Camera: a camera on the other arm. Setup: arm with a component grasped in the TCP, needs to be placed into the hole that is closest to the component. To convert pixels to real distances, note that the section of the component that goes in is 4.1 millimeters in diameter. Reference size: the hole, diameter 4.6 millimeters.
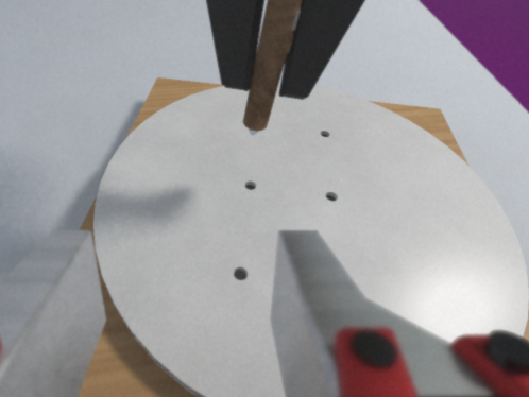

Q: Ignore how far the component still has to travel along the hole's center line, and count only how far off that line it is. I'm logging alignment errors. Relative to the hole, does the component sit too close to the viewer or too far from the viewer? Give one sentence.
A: It sits too far from the viewer.
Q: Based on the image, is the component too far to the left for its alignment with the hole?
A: Yes
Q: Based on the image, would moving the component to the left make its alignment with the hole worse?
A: Yes
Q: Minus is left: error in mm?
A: -2.2 mm
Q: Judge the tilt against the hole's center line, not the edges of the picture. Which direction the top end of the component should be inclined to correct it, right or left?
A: It should be inclined to the left.
